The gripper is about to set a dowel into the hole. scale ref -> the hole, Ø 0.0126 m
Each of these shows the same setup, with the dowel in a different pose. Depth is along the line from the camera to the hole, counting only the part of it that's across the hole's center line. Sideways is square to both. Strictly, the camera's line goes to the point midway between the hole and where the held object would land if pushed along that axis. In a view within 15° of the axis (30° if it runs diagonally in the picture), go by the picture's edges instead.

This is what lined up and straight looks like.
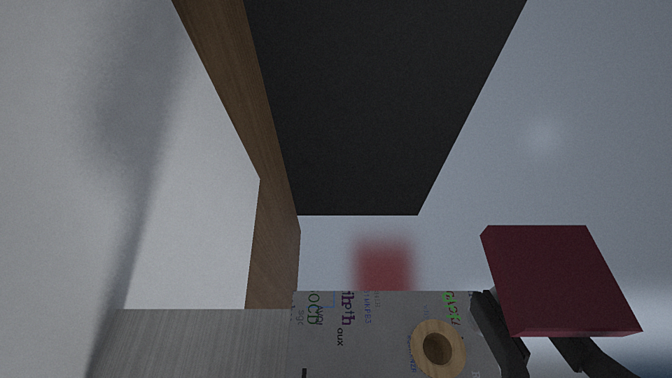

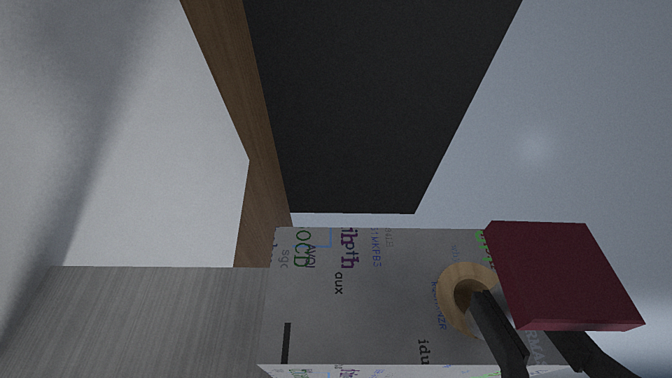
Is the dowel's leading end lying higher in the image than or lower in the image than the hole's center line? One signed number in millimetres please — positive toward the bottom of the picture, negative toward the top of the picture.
+7.2
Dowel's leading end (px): [482, 322]

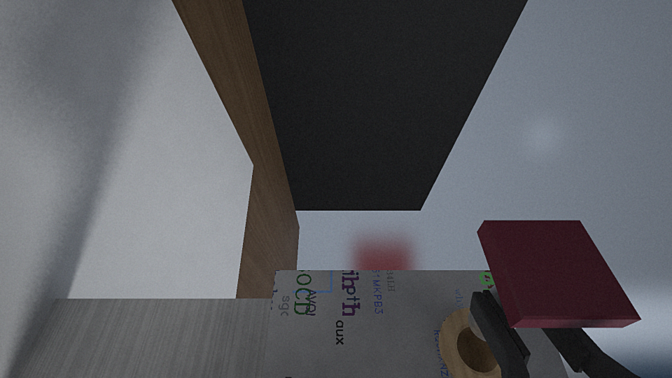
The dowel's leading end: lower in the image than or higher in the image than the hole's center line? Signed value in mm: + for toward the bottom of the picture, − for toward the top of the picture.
-4.7
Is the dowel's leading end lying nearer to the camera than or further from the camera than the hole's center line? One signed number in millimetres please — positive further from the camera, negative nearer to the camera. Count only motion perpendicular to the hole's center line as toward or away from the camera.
+2.5
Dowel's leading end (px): [485, 323]

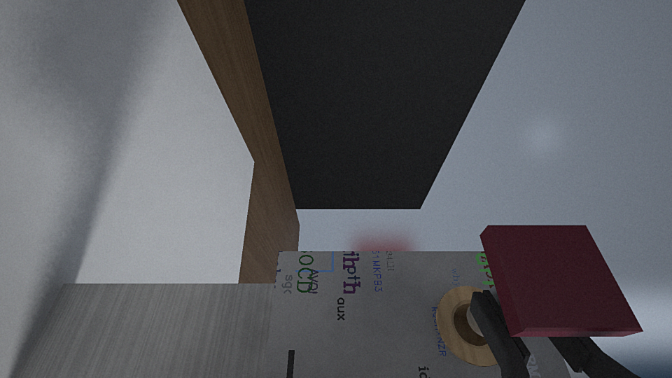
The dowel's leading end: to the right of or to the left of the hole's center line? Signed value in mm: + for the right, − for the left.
+0.1
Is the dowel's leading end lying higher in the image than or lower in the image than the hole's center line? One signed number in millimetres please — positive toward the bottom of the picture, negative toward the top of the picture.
+0.4
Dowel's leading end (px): [484, 319]

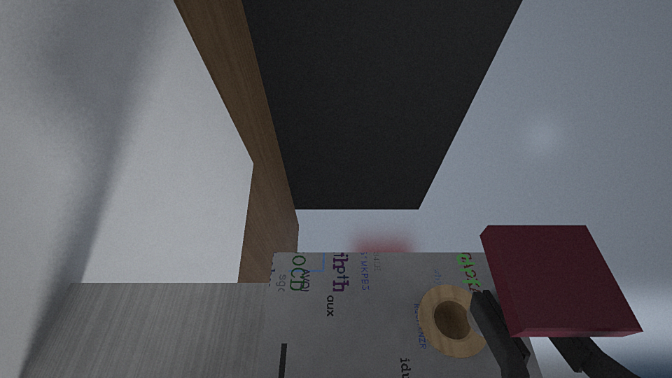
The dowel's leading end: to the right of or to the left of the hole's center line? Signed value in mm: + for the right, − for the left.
+3.7
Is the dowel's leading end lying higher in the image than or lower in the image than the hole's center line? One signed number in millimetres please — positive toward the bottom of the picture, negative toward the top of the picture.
+3.5
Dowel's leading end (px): [484, 319]

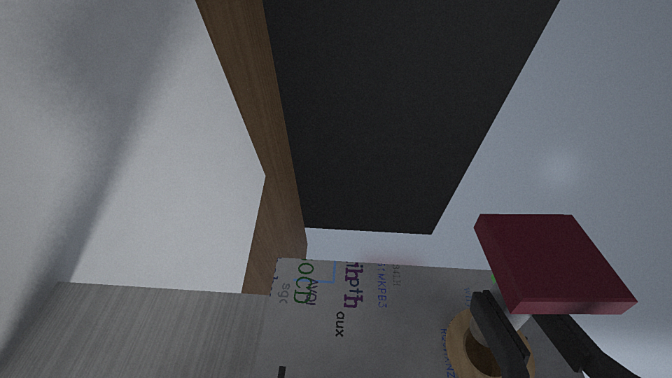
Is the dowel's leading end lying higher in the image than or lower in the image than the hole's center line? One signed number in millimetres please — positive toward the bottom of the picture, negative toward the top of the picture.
-5.1
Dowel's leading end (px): [487, 330]

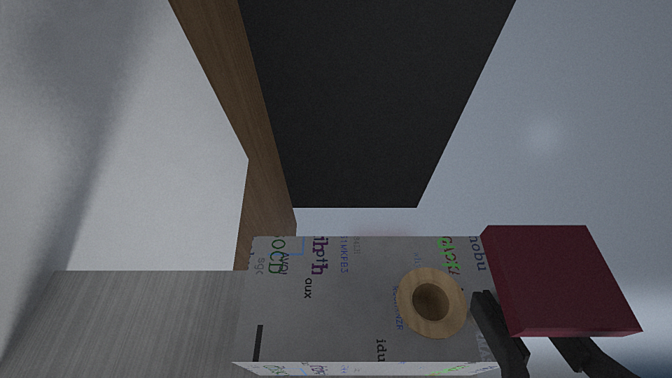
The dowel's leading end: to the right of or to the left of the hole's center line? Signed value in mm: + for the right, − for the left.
+11.5
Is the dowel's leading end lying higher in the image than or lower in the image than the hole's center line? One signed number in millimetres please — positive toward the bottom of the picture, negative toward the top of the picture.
+8.3
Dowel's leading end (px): [484, 319]
